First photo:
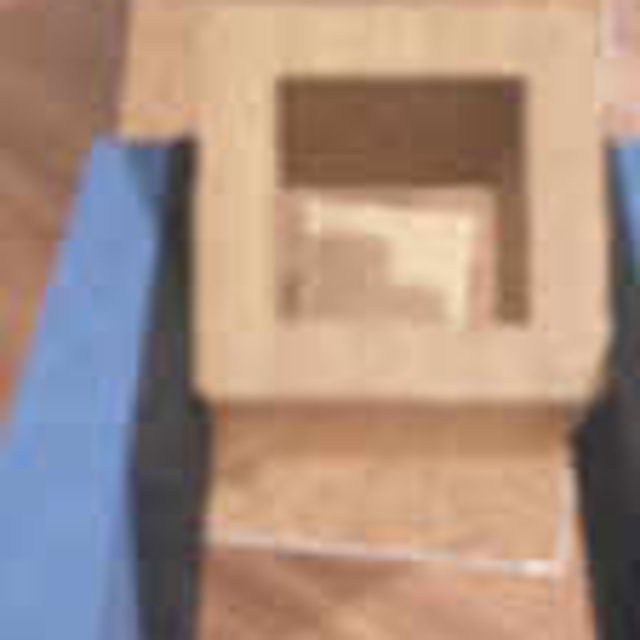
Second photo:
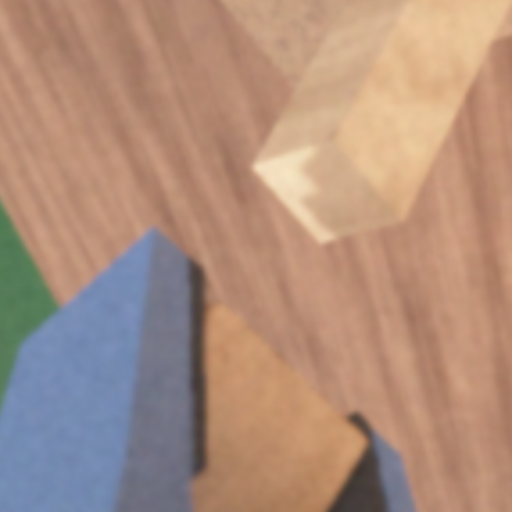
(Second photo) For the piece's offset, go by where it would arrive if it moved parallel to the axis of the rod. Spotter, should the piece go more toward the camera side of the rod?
No
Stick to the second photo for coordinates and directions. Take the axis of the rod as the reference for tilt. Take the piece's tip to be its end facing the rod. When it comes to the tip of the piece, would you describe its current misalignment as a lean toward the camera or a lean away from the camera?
Toward
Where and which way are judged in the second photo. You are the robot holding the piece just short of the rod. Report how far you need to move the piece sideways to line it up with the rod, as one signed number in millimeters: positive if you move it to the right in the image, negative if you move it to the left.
-0.7 mm
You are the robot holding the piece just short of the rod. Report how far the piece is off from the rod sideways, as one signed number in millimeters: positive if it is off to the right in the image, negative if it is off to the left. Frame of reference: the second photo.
+0.7 mm
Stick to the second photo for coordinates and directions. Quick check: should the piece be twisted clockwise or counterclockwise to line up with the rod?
clockwise
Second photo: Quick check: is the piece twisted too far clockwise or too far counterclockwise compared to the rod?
counterclockwise
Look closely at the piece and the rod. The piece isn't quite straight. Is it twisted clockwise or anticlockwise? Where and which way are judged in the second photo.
anticlockwise
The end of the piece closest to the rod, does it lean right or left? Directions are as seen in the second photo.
It leans right.
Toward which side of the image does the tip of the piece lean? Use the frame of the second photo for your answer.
Right
